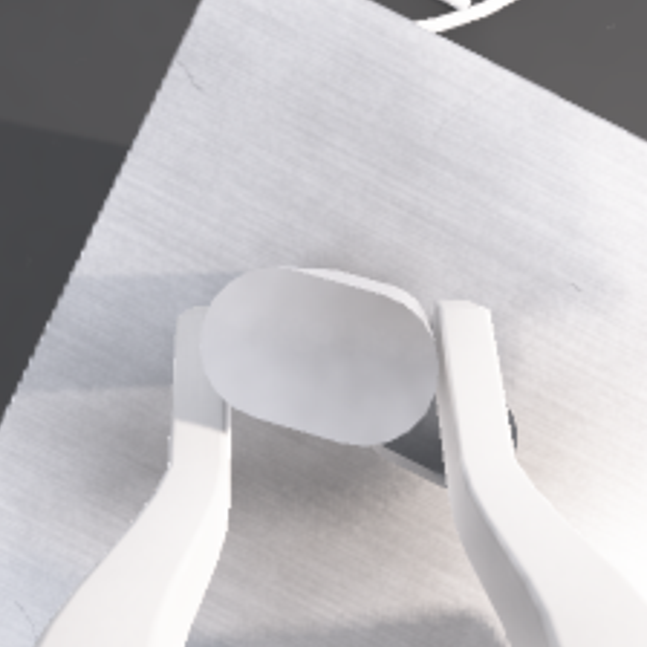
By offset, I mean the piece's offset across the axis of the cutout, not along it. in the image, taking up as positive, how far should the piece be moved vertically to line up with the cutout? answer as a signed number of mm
-14.9 mm
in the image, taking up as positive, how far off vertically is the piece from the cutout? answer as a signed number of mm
+14.9 mm
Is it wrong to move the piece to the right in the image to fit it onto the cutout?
No
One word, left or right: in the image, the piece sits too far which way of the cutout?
left
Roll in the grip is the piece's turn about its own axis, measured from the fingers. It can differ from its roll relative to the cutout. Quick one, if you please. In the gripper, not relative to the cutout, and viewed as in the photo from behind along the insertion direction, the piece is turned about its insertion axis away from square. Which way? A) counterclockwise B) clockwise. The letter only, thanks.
B
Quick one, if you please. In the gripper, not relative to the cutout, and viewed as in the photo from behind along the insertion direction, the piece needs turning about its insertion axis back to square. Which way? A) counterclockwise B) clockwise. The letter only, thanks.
A
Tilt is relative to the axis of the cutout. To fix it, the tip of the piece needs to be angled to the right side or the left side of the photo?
It needs to be angled to the left side.
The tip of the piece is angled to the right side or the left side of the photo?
It is angled to the right side.
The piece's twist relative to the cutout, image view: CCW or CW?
CCW
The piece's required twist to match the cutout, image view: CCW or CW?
CW
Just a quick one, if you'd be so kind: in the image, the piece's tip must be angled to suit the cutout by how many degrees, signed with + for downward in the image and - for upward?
-5°
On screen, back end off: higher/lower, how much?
Higher, 5°
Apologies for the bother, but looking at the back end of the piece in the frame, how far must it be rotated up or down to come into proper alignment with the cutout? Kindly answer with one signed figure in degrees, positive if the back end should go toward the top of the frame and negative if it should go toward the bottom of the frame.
-5°
